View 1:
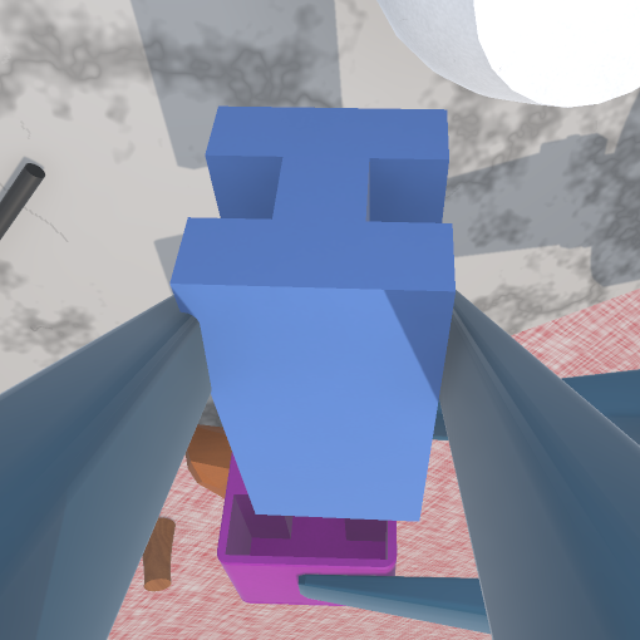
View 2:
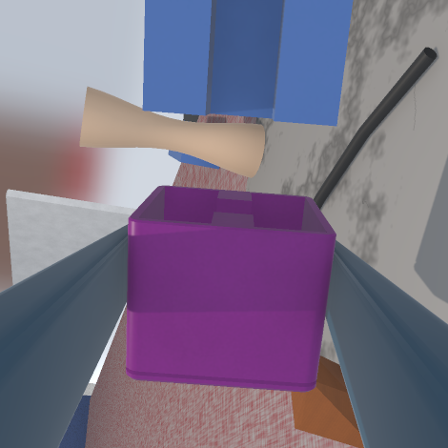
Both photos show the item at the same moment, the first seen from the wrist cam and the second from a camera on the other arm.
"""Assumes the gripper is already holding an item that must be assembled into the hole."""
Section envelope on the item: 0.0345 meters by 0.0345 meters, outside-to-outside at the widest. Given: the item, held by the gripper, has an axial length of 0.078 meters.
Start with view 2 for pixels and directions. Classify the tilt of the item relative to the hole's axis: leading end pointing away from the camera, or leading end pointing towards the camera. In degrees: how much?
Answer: 0°

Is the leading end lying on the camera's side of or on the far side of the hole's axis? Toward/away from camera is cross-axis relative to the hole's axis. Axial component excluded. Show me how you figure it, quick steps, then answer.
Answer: View 2: leading end at (241, 115), hole at (234, 206)
View 1: leading end at (342, 442), hole at (311, 479)
Let g be the gap along the axis, d the offset away from view 2's camera, and s the offset to the right in view 2
s ≈ 0.1 mm
In view 2 it looks 19.0 mm out along the axis: 0.98 g + 0.2 d = 19.0
In view 1 it looks 8.2 mm across the axis (right is positive): -0.97 d + 0.23 s = 8.2
Solving: g = 21.1 mm, d = -8.4 mm
So: camera's side

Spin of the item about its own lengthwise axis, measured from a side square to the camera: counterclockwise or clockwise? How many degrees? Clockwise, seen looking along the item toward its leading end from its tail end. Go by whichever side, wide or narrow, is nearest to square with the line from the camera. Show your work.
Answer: Across its leading end, its midline runs from (159, 108) to (324, 121)
Square to the camera, that would run from (159, 108) to (323, 121)
So it's rolled about 1° clockwise
So: clockwise, 1°
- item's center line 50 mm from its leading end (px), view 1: (332, 310)
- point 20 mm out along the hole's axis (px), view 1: (305, 444)
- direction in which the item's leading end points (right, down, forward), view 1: [0.02, 0.61, 0.80]
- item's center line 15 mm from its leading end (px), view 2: (247, 37)
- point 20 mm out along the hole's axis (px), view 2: (240, 118)
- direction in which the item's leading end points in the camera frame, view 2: [-0.08, 0.95, 0.30]
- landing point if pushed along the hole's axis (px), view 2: (234, 213)
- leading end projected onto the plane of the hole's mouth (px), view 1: (345, 479)
